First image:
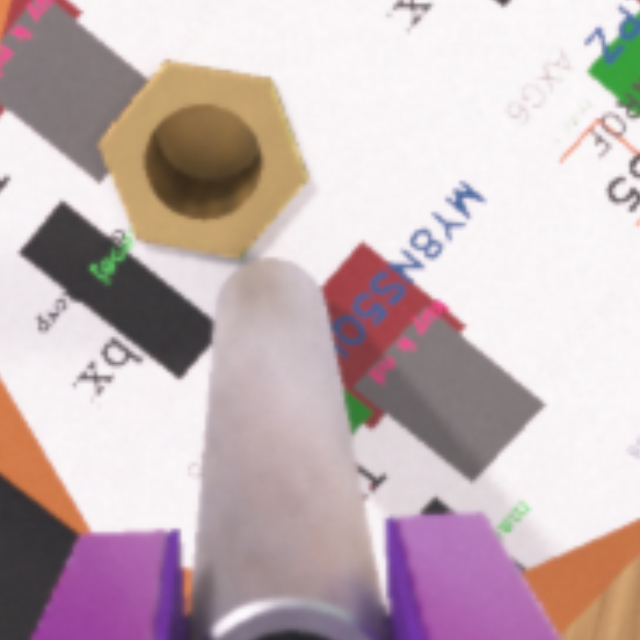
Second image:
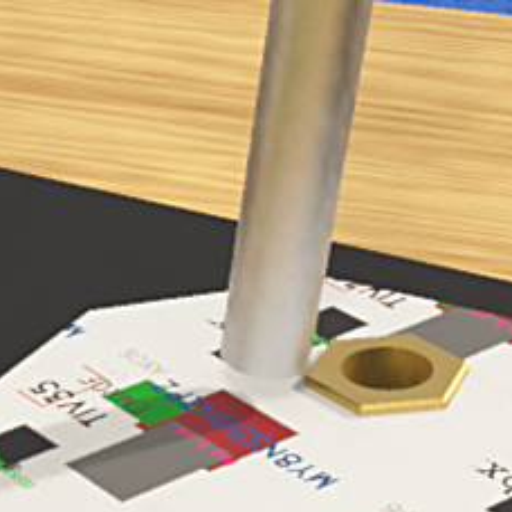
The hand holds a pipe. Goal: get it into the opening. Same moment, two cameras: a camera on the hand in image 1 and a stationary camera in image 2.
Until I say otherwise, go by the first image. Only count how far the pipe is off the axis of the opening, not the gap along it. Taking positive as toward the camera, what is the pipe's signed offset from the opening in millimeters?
-14.5 mm
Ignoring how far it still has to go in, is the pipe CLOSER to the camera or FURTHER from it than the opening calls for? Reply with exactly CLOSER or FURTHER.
FURTHER
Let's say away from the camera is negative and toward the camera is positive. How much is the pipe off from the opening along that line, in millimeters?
-14.5 mm
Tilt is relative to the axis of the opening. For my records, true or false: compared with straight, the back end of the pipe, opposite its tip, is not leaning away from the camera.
True
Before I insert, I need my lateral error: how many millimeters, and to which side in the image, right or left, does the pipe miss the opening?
9.4 mm, right
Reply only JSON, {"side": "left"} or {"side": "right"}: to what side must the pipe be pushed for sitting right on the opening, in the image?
{"side": "left"}
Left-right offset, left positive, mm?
-9.4 mm
